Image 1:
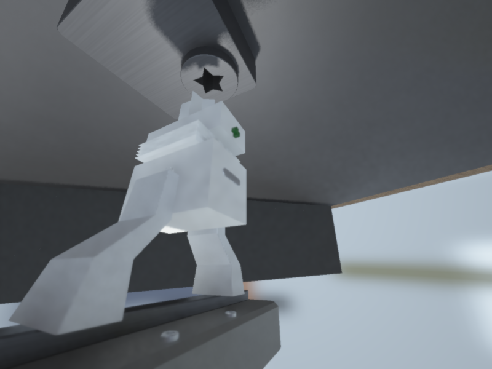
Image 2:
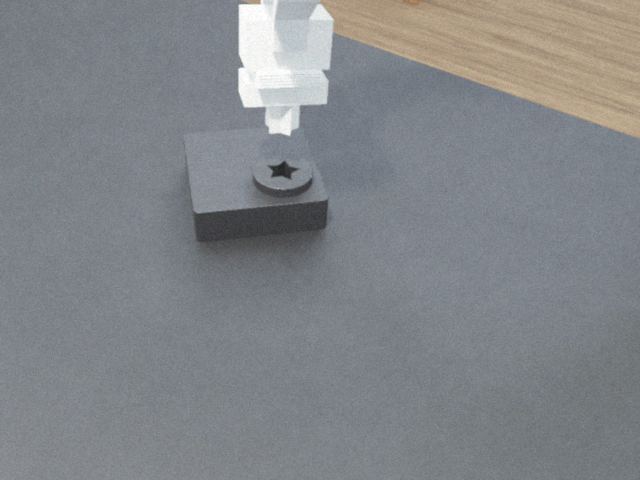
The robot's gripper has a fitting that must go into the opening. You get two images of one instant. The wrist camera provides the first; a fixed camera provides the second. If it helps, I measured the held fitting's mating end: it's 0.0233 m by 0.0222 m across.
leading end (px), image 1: (200, 105)
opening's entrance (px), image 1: (210, 82)
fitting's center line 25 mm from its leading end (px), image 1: (196, 135)
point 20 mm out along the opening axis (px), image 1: (208, 103)
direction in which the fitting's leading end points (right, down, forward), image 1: [0.00, -0.91, 0.42]
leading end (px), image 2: (281, 128)
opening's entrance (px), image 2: (282, 170)
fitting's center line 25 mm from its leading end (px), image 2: (282, 94)
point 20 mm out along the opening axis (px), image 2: (283, 147)
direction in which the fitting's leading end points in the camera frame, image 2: [-0.07, 0.82, 0.57]
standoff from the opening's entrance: 29.3 mm
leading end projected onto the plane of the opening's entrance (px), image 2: (280, 163)
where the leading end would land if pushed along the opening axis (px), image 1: (202, 73)
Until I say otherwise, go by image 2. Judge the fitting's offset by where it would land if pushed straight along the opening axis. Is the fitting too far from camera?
Yes
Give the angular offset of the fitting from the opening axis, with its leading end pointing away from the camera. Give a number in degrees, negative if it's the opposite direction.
-7
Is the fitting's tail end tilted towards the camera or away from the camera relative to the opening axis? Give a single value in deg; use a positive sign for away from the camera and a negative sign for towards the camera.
7
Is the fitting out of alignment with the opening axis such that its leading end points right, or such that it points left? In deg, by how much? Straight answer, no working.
1° left
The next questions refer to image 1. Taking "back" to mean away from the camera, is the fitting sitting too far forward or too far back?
too far forward
